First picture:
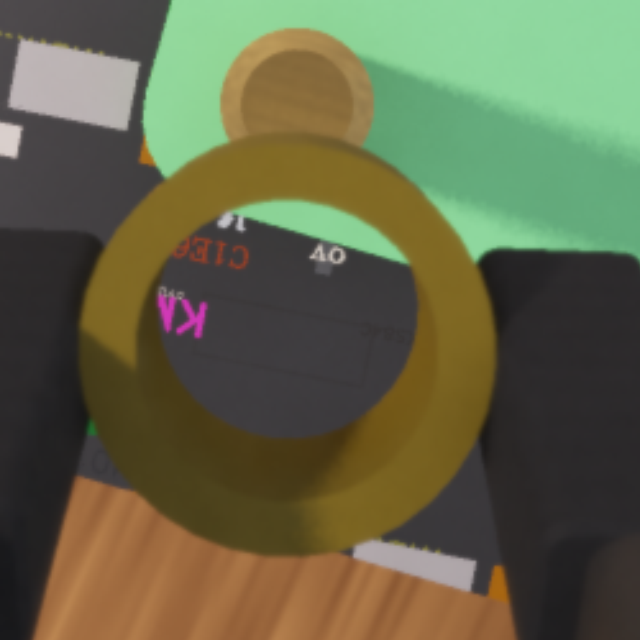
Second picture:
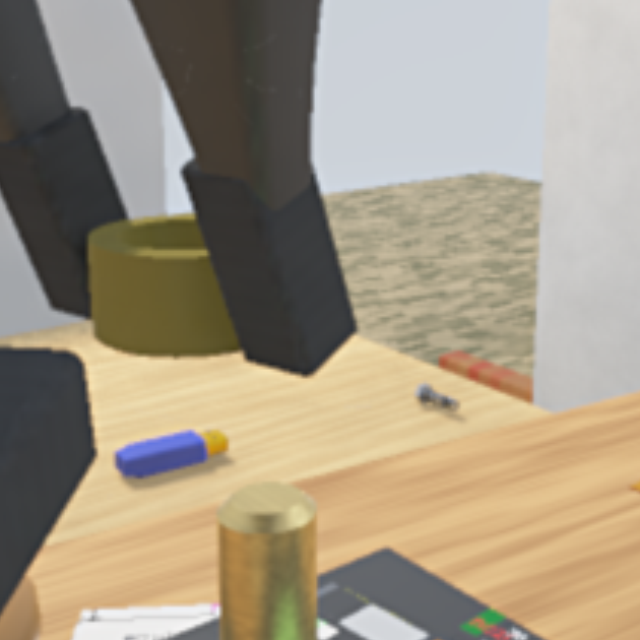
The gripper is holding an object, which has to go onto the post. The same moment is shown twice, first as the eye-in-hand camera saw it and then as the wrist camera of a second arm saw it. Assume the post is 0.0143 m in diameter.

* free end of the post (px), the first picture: (296, 105)
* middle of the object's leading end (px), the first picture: (287, 309)
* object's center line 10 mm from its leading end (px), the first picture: (286, 342)
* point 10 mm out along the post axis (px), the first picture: (296, 110)
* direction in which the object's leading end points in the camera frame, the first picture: [0.03, -0.04, 1.00]
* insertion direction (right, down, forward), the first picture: [0.03, -0.04, 1.00]
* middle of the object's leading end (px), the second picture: (193, 328)
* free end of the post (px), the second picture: (267, 497)
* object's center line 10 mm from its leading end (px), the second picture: (191, 252)
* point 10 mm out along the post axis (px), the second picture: (265, 432)
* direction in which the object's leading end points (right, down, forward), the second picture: [-0.03, 0.97, 0.23]
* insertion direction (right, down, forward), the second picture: [-0.03, 0.97, 0.23]
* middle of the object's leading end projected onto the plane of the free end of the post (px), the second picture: (199, 532)
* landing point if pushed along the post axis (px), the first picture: (290, 246)

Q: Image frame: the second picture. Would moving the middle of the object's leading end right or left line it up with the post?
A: right

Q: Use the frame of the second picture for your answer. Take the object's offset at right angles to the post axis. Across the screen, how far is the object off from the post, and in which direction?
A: 9 mm to the left

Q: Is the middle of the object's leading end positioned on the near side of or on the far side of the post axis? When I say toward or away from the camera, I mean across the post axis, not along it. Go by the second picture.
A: near side

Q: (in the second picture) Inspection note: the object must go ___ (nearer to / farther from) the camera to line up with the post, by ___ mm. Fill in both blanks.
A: Farther from, 9 mm

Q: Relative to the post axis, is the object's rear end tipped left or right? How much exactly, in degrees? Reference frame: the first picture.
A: 0°
